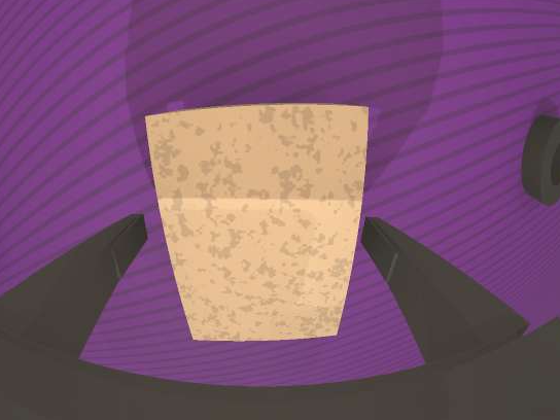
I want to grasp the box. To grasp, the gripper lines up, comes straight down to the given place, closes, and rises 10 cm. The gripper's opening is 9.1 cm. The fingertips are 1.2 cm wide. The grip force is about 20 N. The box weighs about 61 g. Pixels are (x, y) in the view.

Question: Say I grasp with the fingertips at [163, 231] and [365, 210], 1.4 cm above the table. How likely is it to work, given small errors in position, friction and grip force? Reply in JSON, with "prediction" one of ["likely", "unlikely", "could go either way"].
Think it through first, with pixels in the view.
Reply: Way in: clear.
The fingers overlap it by 2.8 cm from their tips.
Width at the pads: 6.3 cm
Once gripped, the pads press on it about 5° from head-on.
Weight: about 61 g
Center of mass: [261, 224], 0.3 cm horizontally from the middle of where it's gripped
The pads can hold that.
Answer: {"prediction": "likely"}
